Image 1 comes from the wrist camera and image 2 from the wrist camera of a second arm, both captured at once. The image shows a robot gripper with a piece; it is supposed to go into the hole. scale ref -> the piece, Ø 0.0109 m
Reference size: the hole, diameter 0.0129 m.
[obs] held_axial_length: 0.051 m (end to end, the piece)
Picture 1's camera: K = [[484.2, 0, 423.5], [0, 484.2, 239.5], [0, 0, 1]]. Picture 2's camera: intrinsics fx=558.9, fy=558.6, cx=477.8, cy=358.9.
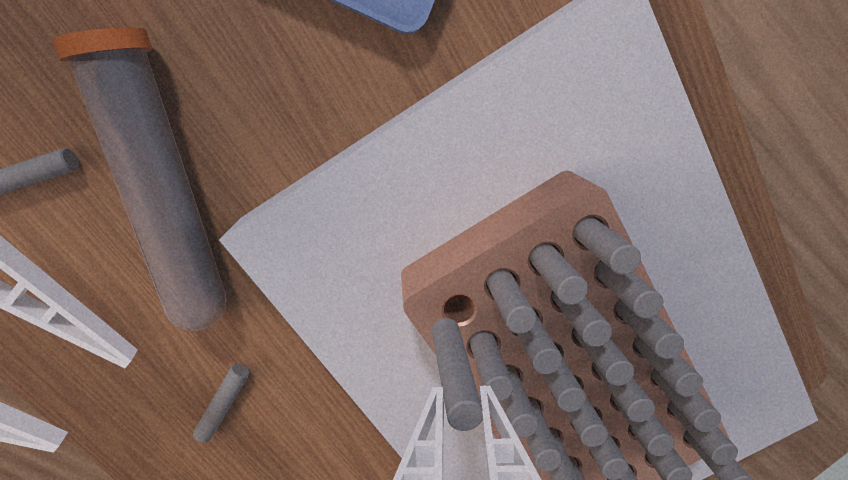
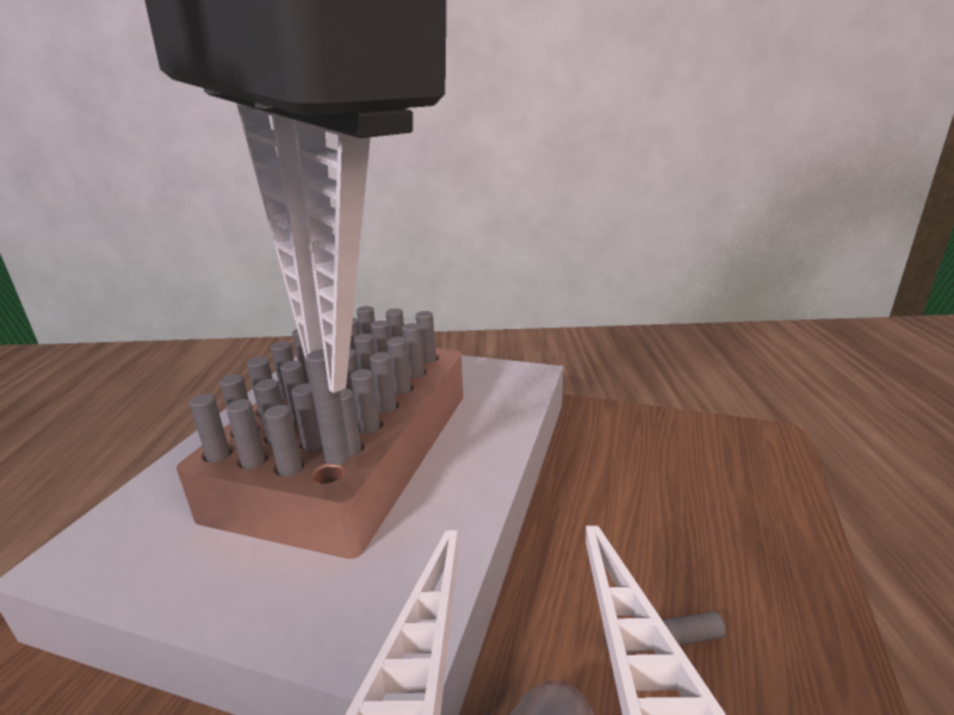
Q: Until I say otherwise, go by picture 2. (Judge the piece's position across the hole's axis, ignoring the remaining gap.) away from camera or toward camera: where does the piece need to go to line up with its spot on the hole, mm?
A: away from camera, 5 mm
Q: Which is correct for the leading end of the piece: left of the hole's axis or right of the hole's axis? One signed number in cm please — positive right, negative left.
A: 0.5
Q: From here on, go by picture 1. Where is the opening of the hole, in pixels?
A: (459,310)
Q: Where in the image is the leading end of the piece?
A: (445,329)
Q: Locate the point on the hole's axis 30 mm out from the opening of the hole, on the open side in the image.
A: (471,349)
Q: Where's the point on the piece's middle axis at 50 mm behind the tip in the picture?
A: (465,414)
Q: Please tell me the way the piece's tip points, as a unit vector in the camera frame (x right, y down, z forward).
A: [-0.07, -0.33, 0.94]
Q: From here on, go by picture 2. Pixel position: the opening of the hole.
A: (328,473)
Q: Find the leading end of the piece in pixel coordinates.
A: (337,458)
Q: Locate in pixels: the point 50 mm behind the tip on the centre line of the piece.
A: (319,357)
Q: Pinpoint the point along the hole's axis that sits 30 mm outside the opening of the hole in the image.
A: (317,417)
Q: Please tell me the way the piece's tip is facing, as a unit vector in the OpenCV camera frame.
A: [0.03, 0.89, 0.45]
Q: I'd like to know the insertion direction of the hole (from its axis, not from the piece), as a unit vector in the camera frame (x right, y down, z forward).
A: [0.03, 0.89, 0.45]
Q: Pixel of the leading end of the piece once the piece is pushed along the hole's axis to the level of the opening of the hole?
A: (341,477)
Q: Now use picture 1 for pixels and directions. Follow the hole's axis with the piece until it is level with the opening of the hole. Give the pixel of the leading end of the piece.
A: (442,317)
